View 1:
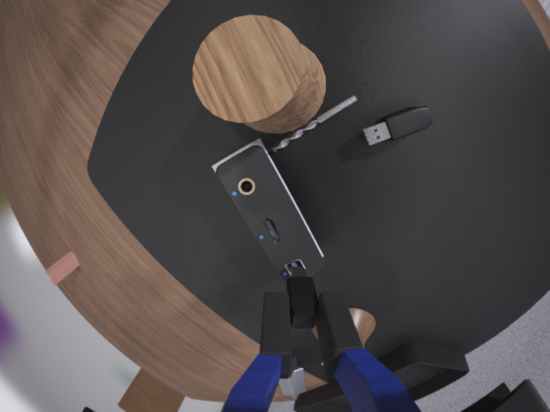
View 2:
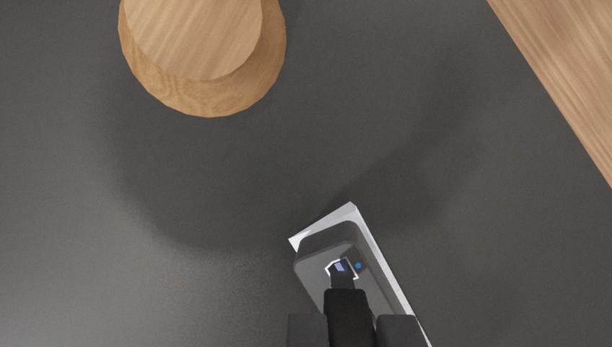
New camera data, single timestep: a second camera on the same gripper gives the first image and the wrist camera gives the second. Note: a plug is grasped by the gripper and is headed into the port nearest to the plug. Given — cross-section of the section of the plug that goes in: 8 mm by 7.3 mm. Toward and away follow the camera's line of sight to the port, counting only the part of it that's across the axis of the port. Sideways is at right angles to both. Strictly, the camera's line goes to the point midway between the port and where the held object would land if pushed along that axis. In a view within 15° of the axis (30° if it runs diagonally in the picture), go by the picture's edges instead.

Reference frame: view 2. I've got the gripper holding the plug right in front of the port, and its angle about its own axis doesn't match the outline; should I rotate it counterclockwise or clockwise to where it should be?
Rotate it 29.4° counterclockwise.
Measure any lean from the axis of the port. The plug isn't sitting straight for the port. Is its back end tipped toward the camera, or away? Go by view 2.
Toward
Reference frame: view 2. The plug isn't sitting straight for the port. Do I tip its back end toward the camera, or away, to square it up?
Away
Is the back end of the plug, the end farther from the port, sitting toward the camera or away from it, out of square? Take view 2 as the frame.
Toward the camera
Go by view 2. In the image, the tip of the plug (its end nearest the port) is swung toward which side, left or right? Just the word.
left
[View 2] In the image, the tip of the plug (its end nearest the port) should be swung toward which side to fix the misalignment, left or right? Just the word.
right
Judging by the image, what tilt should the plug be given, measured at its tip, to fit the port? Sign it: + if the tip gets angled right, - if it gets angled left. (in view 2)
7.1°
